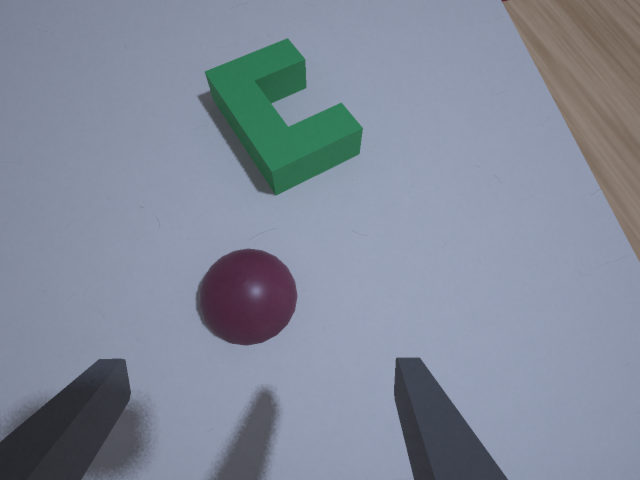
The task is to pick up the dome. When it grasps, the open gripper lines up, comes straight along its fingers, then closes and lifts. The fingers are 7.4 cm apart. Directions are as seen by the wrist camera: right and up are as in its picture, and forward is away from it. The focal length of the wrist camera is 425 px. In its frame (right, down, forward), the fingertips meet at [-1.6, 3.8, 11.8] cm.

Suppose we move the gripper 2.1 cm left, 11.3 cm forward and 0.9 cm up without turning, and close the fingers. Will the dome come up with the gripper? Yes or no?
Yes
